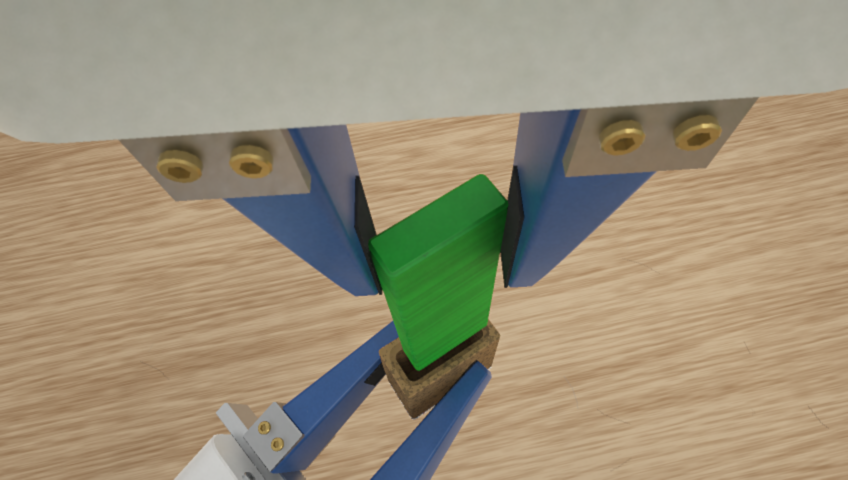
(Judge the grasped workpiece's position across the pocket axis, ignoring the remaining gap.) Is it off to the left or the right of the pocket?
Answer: right
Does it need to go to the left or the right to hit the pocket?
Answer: left
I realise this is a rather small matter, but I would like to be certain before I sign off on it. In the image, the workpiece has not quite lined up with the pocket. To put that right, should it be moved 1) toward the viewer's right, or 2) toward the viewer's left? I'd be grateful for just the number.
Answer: 2
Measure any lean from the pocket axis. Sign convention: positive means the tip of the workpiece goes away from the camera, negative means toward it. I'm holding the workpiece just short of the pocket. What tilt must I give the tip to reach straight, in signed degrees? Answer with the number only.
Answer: -3
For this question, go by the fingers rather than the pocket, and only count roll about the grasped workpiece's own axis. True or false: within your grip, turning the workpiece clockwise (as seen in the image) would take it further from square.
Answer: False
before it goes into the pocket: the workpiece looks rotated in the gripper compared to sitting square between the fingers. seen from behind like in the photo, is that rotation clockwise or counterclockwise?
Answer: counterclockwise
